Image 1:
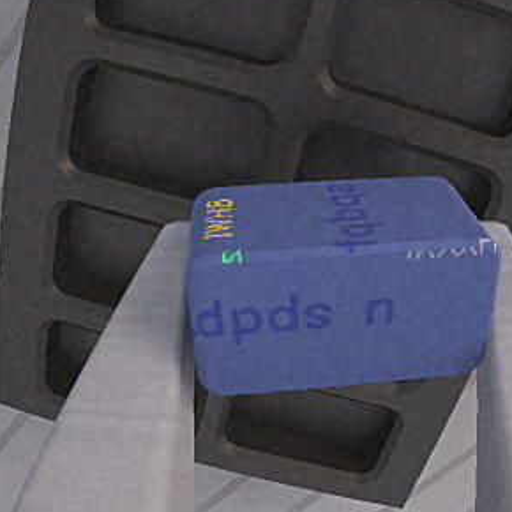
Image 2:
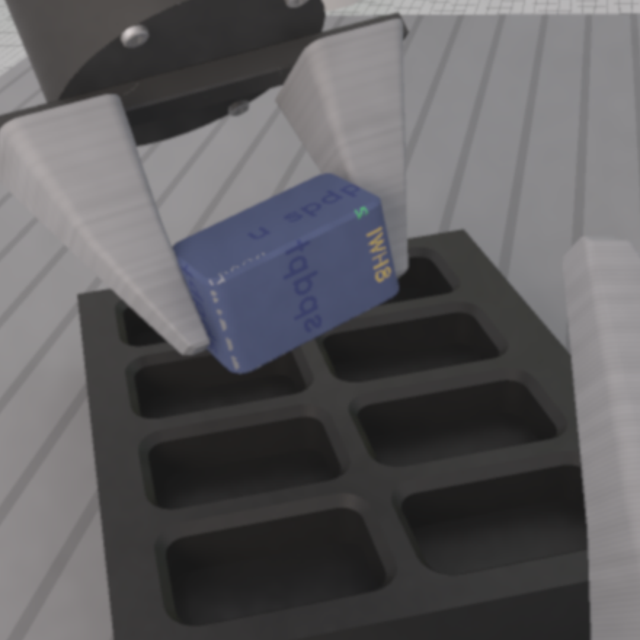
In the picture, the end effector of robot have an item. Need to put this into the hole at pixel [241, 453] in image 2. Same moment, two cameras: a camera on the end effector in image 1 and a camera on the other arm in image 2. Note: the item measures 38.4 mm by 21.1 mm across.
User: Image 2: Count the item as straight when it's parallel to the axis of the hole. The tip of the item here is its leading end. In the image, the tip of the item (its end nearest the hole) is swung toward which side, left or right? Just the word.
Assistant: right
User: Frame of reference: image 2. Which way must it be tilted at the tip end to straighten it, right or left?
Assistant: left
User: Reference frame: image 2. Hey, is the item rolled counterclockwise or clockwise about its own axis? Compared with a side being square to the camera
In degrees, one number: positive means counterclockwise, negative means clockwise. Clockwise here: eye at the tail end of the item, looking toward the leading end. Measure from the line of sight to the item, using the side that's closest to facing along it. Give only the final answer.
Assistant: +22
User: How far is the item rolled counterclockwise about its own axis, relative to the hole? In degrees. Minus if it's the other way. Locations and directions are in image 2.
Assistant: +17
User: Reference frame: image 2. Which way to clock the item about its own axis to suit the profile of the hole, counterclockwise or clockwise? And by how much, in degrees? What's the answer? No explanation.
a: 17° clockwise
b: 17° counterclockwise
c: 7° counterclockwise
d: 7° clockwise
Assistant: a
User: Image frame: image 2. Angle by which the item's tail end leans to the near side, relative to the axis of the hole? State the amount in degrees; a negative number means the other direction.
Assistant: 0
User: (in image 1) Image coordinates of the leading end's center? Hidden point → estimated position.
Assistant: [325, 243]
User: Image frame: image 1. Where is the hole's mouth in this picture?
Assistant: [390, 204]
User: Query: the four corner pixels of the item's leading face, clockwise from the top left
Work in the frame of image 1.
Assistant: [197, 191], [448, 178], [437, 289], [209, 306]
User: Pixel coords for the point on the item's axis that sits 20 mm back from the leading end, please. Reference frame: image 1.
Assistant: [347, 318]
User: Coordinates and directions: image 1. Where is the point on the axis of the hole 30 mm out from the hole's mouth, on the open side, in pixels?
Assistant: [403, 267]
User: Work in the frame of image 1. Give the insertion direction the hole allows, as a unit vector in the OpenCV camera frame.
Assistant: [0.00, -0.42, 0.91]
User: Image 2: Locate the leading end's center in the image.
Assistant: [297, 315]
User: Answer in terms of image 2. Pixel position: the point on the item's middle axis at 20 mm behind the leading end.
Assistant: [273, 229]
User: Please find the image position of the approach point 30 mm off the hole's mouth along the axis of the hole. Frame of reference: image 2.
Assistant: [229, 340]
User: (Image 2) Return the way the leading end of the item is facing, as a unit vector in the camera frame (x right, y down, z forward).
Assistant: [0.27, 0.82, 0.50]
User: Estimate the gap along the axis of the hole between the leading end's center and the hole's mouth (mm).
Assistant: 34.7 mm
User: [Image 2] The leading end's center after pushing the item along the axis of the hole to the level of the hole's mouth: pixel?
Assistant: [305, 449]
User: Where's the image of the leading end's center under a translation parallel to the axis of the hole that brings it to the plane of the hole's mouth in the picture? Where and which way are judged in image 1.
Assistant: [328, 175]
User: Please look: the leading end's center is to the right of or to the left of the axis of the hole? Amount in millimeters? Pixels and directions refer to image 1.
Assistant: Left, 11.7 mm
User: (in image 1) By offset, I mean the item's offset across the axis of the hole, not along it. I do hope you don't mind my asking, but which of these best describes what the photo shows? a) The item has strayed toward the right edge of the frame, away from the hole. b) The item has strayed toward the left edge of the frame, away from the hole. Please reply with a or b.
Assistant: b
